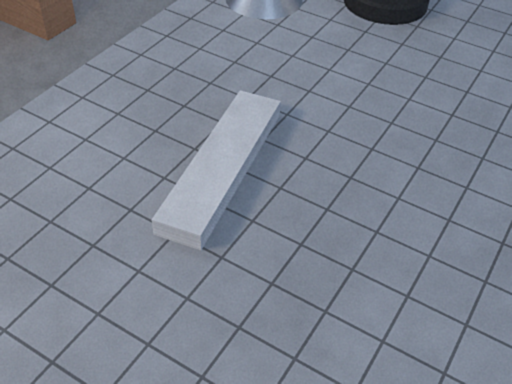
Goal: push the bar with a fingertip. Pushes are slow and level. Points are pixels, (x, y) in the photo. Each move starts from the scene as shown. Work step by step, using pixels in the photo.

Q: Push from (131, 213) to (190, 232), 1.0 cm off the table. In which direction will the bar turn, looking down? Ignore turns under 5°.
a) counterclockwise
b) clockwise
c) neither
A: Center of mass: (222, 162)
Looking along the push, its line passes 7.6 cm right of the center of mass.
Pushing on the right turns it counterclockwise.
Answer: a

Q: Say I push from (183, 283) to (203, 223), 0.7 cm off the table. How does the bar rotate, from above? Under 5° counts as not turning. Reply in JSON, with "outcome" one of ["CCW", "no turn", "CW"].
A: Center of mass: (222, 162)
The line of the push goes through the center of mass.
That leaves almost no lever to turn it.
Answer: {"outcome": "no turn"}

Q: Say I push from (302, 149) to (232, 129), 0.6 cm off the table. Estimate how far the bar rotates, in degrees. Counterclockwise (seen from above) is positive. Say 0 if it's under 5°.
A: Center of mass: (222, 162)
Looking along the push, its line passes 4.0 cm right of the center of mass.
Pushing on the right turns it counterclockwise.
Answer: 23
